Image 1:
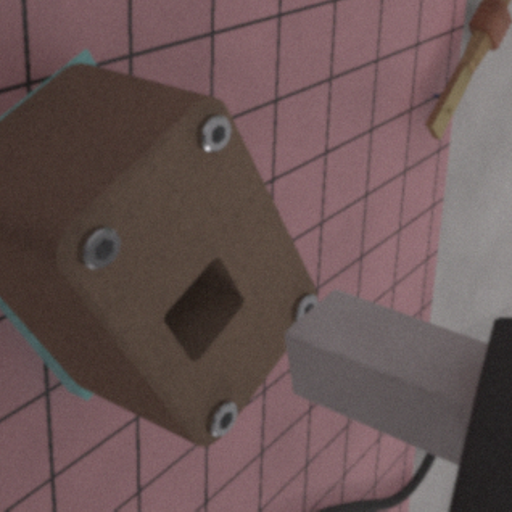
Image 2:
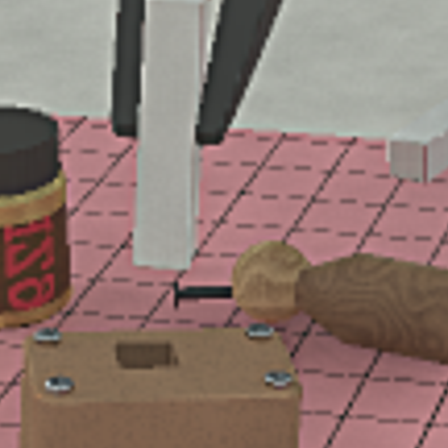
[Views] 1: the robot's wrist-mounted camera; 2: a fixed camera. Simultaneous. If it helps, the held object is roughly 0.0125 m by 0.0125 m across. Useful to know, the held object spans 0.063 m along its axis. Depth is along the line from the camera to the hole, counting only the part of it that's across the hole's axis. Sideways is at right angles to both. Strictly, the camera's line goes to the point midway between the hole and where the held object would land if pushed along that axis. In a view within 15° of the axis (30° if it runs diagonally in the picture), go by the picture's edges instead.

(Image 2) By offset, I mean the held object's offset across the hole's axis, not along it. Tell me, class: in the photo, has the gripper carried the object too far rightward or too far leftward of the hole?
It has carried it too far rightward.
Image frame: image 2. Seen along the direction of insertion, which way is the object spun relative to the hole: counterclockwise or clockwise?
It's spun clockwise.
